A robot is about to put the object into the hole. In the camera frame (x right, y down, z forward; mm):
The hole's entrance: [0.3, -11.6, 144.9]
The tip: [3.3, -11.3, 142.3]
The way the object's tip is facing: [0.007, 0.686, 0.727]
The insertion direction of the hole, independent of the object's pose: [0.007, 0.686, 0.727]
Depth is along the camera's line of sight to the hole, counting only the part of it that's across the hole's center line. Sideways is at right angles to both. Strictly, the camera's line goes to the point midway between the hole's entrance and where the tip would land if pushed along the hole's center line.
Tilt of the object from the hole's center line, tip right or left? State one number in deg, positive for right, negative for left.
0
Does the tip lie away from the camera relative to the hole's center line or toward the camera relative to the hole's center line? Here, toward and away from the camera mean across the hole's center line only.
toward
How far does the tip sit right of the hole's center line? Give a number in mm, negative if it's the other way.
3.0
